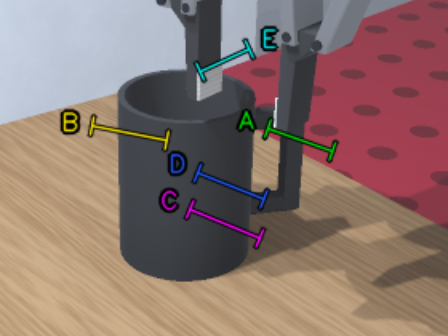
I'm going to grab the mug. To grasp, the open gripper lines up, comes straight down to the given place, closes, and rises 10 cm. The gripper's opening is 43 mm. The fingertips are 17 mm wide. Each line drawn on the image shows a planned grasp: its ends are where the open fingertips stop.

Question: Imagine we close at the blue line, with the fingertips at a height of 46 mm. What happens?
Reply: It's held firmly, and lifts cleanly.
